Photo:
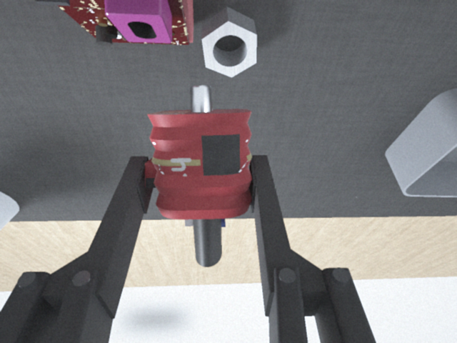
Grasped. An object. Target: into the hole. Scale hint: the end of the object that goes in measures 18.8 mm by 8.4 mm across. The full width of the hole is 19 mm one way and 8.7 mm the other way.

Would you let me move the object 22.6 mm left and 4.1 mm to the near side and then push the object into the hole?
No. Swing the object's back end 3 deg left and 6 deg to the near side, pivoting on its tip. Turn it 4 deg clockwise, as seen from its back end. Then make that move, and push it straight in.

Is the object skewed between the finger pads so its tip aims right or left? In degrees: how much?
left, 1 deg

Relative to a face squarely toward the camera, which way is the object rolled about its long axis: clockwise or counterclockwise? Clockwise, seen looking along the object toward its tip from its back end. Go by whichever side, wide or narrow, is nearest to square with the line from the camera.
counterclockwise

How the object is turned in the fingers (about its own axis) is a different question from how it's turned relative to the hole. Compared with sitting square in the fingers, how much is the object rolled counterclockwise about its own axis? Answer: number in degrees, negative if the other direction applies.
0

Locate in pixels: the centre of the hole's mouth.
[143, 30]

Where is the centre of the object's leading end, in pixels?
[201, 86]

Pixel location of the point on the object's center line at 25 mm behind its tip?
[203, 145]

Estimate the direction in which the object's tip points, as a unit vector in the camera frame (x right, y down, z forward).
[-0.02, -0.97, -0.25]

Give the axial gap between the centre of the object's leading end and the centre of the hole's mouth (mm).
19.2 mm

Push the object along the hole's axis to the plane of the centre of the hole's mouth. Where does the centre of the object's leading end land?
[201, 38]
